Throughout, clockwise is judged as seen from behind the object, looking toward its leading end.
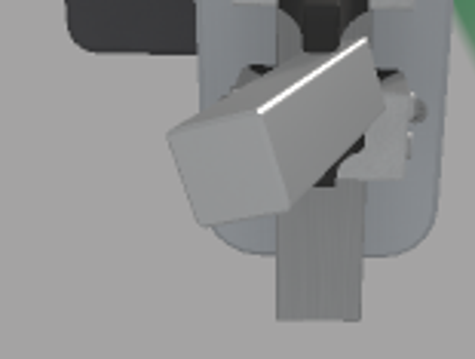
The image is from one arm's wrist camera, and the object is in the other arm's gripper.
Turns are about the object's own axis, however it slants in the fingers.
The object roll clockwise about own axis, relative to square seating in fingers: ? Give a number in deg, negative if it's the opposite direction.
19
